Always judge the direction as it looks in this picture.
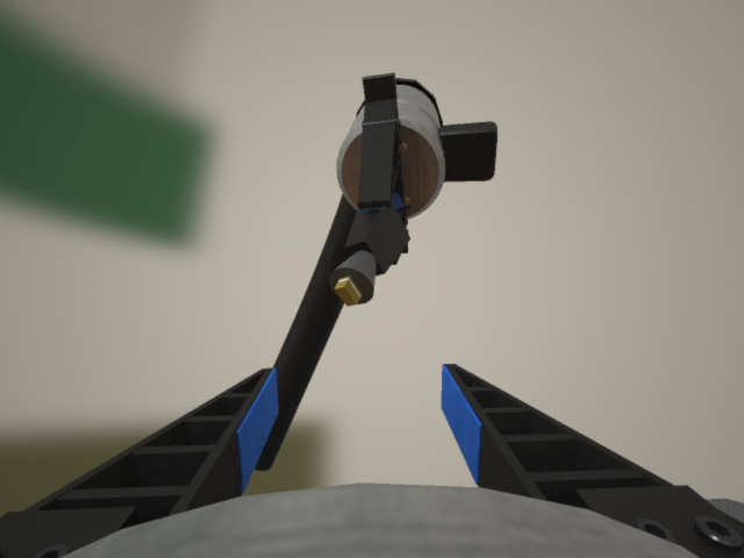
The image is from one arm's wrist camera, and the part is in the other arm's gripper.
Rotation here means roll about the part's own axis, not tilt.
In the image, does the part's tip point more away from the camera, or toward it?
toward

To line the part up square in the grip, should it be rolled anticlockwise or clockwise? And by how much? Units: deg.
clockwise, 21.2°

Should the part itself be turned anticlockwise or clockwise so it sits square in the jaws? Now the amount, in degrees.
clockwise, 21.2°
